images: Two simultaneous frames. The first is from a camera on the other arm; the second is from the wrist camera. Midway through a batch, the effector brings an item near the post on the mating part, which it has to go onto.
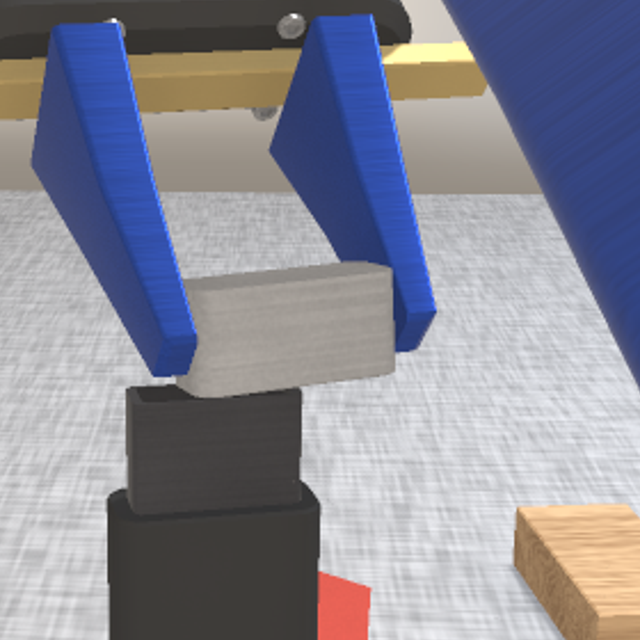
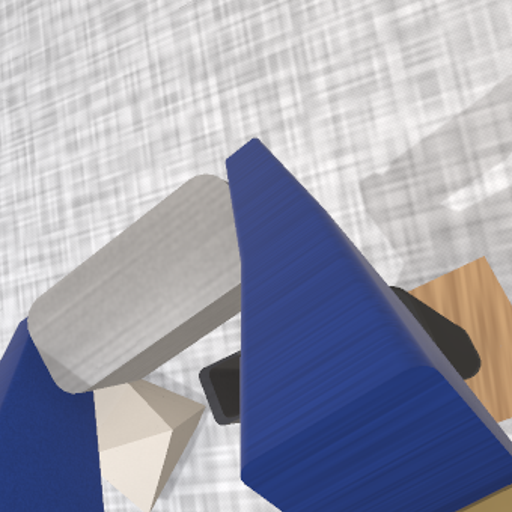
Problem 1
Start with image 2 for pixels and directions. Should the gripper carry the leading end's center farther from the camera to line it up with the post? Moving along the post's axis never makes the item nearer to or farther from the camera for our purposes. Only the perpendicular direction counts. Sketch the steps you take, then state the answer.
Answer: Image 2: leading end at (186, 291), post at (288, 361)
Image 1: leading end at (285, 378), post at (213, 390)
Let g be the gap along the axis, d the offset away from image 2's camera, and s the offset downward in image 2
s ≈ -7.9 mm
In image 2 it looks 15.9 mm out along the axis: 0.32 g + 0.94 d + 0.12 s = 15.9
In image 1 it looks 2.1 mm out along the axis: 0.95 g - 0.12 d + 0.3 s = 2.1
Solving: g = 6.7 mm, d = 15.6 mm
=> no
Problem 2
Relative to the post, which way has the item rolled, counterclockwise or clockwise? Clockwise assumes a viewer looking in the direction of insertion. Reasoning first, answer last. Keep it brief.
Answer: Across its leading end, its midline runs from (162, 252) to (210, 332)
Matched to the post, that would run from (167, 249) to (205, 335)
So it's rolled about 8° counterclockwise
=> counterclockwise
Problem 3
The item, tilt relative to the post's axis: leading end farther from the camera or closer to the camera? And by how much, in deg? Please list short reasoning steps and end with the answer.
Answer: If it were straight, the item would be seen about 28° from end-on
It's seen about 23° from end-on
Its tail end leans 28 - 23 = 5° closer to the camera, so its leading end points farther from the camera
=> farther, 5°
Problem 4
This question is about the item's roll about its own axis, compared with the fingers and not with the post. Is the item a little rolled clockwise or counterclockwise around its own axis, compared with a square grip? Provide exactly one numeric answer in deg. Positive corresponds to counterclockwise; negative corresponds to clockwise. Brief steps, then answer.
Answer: Across its leading end, its midline runs from (162, 252) to (210, 332)
Square in the fingers, that would run from (162, 252) to (211, 332)
So it's rolled about 0°
=> 0
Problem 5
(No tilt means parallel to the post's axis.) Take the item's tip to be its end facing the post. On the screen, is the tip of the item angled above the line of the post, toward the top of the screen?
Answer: Yes
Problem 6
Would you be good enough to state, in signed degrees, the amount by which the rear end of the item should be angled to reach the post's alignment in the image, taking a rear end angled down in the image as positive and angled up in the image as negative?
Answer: -4°
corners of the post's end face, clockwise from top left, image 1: (124, 387), (289, 376), (304, 394), (133, 405)
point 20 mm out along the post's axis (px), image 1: (214, 277)
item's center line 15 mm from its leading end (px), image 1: (281, 286)
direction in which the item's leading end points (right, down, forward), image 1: [0.06, 0.99, 0.16]
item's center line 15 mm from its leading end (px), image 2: (142, 288)
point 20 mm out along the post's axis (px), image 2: (236, 358)
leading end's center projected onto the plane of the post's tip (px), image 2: (205, 296)
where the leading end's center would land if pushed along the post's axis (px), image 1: (285, 416)
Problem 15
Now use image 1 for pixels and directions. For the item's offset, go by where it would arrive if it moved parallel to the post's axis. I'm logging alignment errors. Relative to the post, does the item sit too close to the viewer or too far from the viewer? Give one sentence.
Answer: It sits too close to the viewer.
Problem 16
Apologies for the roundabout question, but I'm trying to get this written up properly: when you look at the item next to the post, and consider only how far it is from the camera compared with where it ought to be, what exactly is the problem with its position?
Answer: It's too close to the camera
